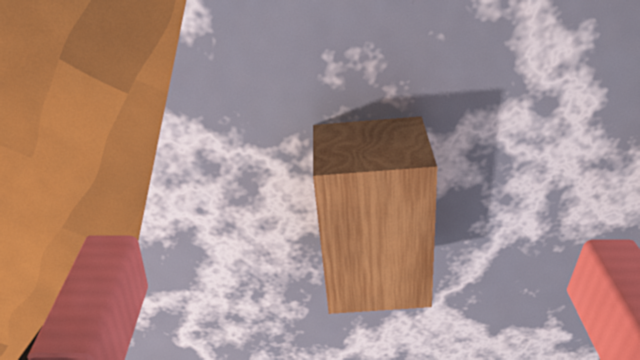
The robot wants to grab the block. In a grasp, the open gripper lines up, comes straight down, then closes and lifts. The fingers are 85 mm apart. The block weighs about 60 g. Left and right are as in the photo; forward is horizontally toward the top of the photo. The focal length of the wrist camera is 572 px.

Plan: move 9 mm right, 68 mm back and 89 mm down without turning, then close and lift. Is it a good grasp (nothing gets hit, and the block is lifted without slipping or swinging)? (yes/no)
yes

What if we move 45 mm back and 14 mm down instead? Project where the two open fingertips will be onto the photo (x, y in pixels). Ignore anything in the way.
(188, 351) and (510, 352)

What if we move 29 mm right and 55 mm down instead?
(297, 122) and (603, 126)

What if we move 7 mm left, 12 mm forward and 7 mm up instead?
(79, 240) and (564, 244)

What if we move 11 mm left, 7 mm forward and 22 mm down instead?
(111, 170) and (494, 174)

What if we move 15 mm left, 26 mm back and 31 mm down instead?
(132, 253) and (449, 255)
